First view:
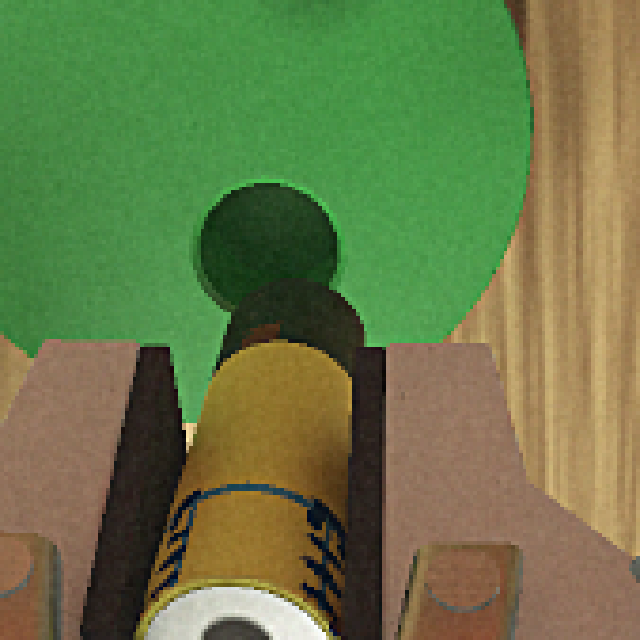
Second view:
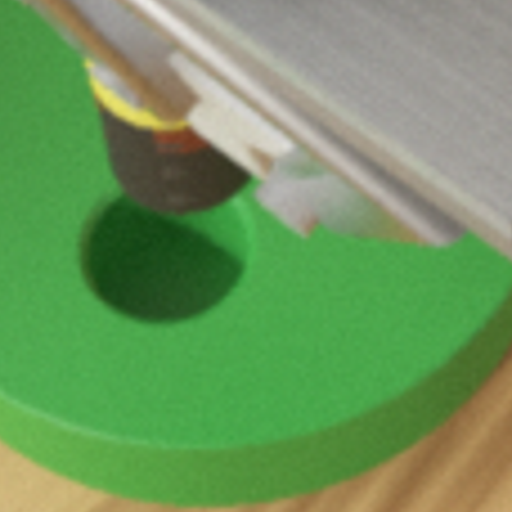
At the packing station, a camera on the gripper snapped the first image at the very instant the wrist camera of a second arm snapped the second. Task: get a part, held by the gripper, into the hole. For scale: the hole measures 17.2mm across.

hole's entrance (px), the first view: (267, 253)
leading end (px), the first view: (296, 341)
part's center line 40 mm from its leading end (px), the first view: (253, 576)
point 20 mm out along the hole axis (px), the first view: (248, 322)
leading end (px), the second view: (185, 150)
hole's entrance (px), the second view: (167, 244)
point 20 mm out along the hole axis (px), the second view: (148, 144)
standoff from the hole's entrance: 24.4 mm
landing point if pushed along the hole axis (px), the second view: (204, 274)
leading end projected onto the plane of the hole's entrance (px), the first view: (312, 253)

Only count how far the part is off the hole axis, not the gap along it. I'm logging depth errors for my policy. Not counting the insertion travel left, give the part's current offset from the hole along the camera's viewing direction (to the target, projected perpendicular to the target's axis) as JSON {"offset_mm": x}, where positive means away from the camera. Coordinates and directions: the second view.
{"offset_mm": -4.3}

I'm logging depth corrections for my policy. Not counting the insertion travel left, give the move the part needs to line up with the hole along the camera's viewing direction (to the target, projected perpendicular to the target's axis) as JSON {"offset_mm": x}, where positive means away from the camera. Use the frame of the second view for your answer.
{"offset_mm": 4.3}

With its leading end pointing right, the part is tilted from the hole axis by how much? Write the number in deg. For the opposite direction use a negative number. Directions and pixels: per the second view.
0
